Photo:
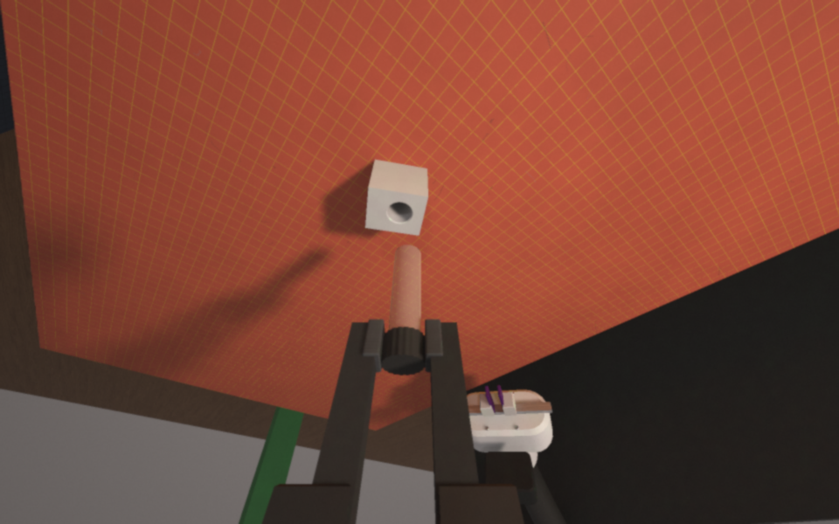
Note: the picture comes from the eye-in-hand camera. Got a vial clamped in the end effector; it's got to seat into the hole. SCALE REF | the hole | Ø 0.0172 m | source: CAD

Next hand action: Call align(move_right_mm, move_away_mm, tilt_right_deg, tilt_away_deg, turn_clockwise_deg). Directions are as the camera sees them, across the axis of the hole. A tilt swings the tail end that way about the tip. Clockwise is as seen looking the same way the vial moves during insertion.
align(-7.3, -6.8, 0, 0, 0)
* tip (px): (408, 253)
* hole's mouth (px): (399, 213)
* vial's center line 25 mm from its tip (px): (406, 282)
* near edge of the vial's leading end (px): (408, 244)
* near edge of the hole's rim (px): (400, 202)
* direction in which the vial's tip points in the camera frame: [0.00, -0.70, 0.71]
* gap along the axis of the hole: 34 mm
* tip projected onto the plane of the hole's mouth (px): (409, 221)
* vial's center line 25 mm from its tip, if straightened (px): (406, 282)
